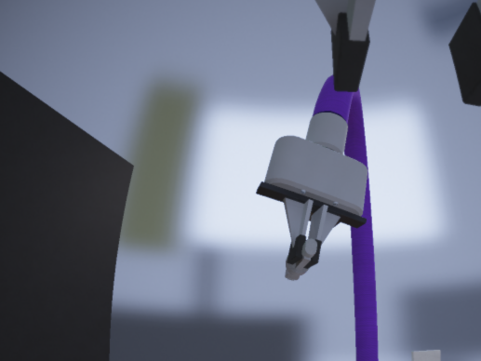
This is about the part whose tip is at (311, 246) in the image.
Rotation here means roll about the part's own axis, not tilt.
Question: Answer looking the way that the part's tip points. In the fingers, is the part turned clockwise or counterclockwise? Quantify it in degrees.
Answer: 0 degrees
